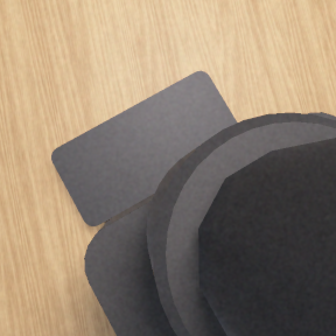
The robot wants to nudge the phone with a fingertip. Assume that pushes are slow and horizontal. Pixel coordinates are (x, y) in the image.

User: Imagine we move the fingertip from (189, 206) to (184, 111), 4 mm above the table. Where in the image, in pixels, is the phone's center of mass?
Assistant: (147, 147)

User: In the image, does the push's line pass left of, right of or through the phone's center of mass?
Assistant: Right of it

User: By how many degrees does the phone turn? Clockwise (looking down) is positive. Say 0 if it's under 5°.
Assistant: -32
